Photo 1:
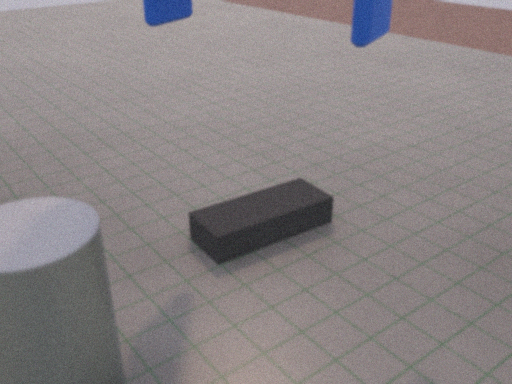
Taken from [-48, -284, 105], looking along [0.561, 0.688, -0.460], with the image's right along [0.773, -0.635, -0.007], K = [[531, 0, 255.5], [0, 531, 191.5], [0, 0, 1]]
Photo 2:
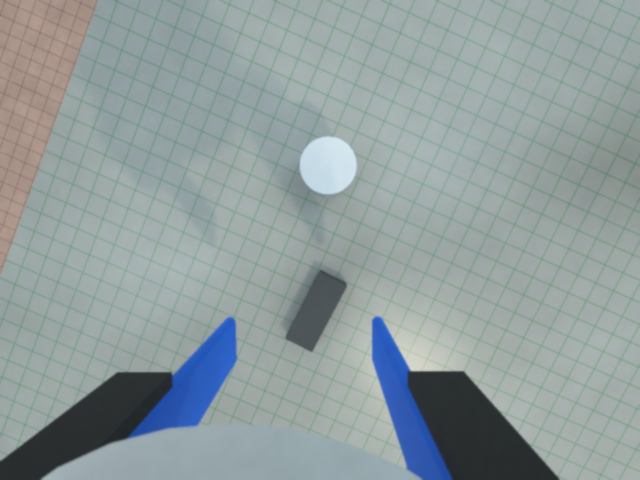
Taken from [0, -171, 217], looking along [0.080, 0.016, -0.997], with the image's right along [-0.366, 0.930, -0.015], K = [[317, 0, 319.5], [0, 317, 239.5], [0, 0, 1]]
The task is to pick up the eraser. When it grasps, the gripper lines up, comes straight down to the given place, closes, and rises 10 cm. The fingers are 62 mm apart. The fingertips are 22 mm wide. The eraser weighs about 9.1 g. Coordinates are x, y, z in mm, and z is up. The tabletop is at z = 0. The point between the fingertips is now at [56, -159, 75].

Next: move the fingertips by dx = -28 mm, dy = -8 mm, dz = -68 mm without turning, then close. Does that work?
No.

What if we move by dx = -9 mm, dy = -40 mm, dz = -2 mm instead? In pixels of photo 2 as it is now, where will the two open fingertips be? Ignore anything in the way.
[164, 289] and [297, 288]

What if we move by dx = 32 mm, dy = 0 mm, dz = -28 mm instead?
[231, 371] and [342, 370]
